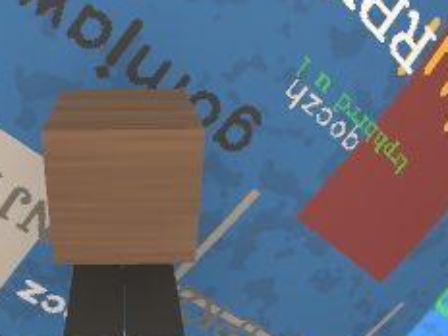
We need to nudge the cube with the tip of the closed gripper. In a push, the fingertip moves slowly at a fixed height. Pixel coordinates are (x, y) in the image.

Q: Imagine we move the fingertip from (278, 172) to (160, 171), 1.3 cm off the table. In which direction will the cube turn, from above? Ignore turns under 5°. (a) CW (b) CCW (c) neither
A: c
